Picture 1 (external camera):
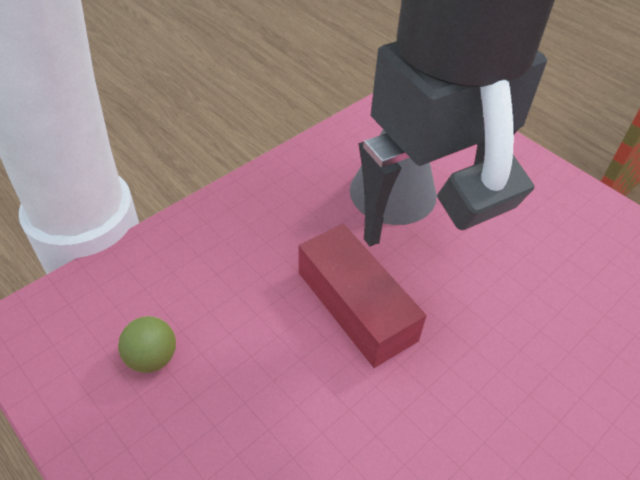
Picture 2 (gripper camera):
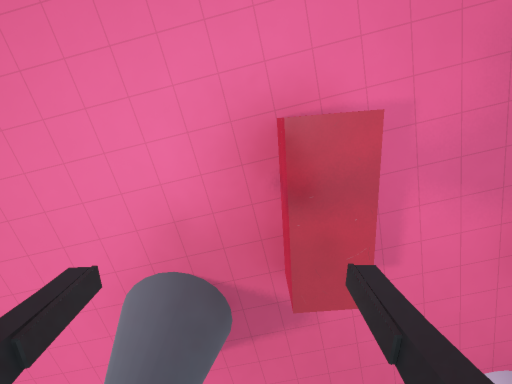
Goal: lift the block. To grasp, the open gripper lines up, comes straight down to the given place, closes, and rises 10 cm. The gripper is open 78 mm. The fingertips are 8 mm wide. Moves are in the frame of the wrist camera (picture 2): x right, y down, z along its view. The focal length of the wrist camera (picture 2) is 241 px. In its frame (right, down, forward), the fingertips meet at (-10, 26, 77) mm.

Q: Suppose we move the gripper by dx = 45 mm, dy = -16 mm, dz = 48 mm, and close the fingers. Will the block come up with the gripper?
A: Yes

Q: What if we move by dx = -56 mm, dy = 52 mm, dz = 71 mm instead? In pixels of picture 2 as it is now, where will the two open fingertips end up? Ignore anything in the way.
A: (84, 320) and (211, 319)

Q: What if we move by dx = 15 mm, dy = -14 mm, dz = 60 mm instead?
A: (195, 213) and (332, 212)

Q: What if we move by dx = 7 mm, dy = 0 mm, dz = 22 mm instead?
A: (152, 257) and (343, 255)
